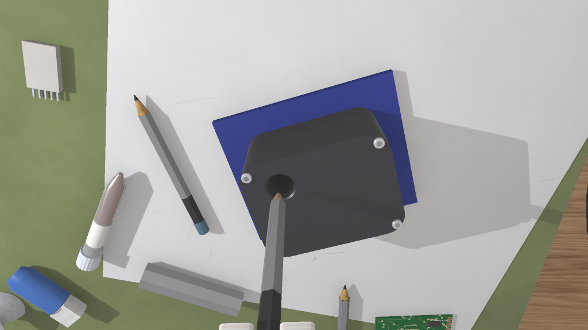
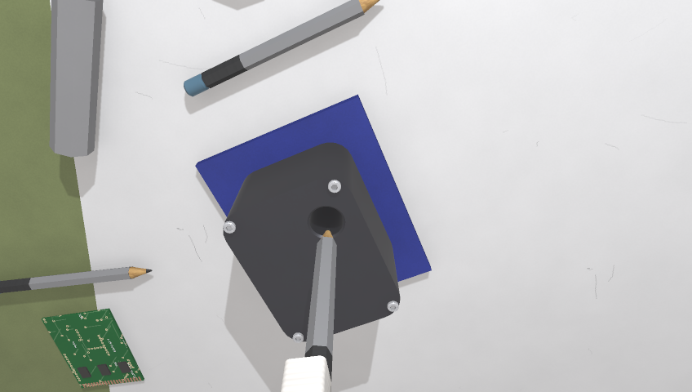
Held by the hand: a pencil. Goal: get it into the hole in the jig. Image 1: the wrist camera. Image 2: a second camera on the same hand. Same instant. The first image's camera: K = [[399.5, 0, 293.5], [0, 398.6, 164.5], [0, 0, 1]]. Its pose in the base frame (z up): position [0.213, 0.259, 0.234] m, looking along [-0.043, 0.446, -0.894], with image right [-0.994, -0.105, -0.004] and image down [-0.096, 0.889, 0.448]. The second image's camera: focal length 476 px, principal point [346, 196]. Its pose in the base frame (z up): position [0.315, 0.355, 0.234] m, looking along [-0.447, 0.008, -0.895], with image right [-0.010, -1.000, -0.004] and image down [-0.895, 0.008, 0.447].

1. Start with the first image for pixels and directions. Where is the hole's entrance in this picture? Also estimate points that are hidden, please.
[280, 187]
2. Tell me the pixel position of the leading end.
[278, 192]
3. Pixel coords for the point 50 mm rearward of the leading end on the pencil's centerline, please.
[273, 254]
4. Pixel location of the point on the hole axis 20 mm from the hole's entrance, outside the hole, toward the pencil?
[278, 207]
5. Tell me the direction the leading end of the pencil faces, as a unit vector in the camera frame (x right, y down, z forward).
[0.01, -0.45, 0.89]
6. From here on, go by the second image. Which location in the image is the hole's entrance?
[326, 222]
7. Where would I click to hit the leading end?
[328, 229]
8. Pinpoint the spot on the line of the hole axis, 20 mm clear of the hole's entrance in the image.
[324, 246]
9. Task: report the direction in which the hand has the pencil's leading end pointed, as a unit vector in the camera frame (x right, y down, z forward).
[0.00, -0.45, 0.89]
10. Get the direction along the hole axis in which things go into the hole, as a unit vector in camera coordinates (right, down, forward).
[0.00, -0.45, 0.89]
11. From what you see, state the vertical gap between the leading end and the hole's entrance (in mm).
7 mm
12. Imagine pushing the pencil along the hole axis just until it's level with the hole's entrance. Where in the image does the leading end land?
[328, 221]
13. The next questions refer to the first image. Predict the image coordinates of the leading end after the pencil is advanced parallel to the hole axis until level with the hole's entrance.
[279, 185]
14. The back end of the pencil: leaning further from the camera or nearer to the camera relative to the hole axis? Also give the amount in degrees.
0°
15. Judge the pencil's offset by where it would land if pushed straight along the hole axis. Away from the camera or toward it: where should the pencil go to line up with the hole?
Away from it
